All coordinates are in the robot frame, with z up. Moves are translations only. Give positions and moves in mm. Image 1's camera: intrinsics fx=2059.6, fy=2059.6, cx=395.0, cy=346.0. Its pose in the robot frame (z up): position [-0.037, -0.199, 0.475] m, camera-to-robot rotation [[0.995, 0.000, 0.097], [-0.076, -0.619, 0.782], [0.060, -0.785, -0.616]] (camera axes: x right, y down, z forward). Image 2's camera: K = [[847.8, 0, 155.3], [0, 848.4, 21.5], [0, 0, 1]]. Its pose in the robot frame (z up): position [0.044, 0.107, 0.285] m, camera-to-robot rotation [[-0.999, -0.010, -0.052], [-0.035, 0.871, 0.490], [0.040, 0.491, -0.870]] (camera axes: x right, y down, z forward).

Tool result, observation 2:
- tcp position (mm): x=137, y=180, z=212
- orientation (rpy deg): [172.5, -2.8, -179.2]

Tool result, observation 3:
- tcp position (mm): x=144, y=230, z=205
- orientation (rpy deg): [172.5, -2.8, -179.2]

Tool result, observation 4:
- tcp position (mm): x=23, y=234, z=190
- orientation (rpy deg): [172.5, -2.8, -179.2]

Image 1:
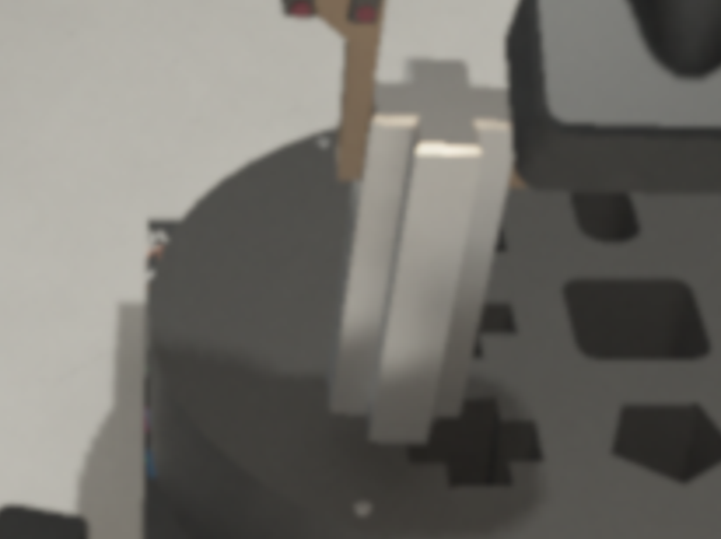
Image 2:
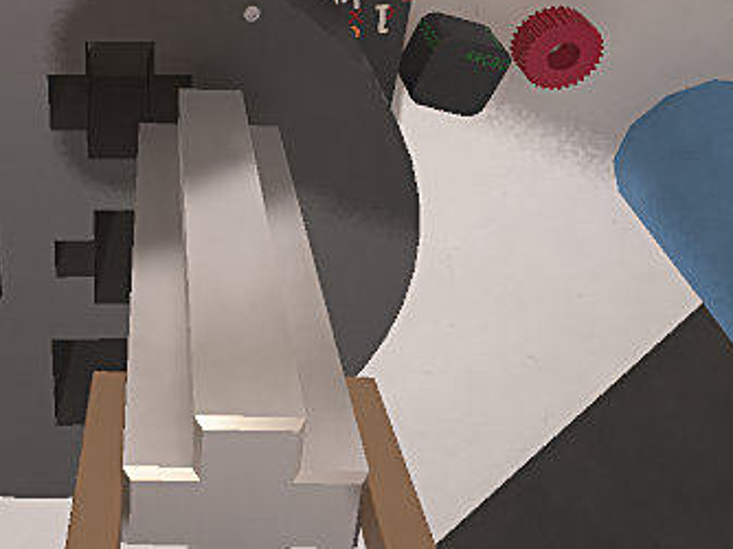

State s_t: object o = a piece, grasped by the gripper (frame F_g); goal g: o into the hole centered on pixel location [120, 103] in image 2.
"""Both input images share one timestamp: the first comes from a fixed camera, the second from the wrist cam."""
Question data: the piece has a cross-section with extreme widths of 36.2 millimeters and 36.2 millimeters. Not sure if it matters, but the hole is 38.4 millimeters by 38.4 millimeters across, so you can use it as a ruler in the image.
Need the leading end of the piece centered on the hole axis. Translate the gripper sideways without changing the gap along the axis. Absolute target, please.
x=46, y=227, z=190
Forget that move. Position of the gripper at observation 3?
x=144, y=230, z=205
